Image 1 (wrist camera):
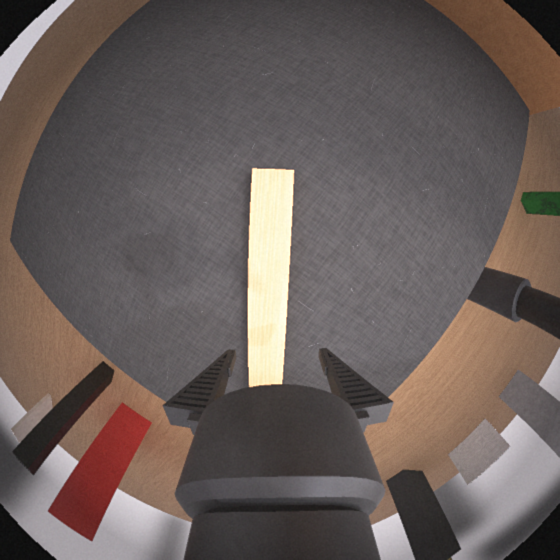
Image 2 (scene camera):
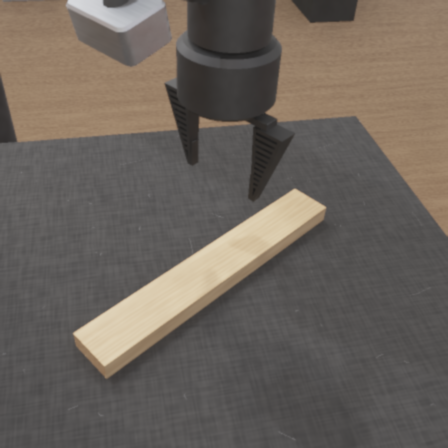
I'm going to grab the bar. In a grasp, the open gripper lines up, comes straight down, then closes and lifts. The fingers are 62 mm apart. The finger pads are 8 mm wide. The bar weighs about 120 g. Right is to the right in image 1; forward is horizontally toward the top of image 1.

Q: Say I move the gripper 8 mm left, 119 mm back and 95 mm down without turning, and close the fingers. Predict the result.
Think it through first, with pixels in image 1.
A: Open fingertips: (248, 389) and (294, 388)
Their height above the table: 3 mm
Way in: clear.
The fingers overlap it by 14 mm from their tips.
Width at the pads: 41 mm
Once gripped, the pads press on it head-on.
Weight: about 120 g
Center of mass: (267, 299), 133 mm horizontally from the middle of where it's gripped
The pads can hold that.
Answer: It's held firmly, and lifts cleanly.
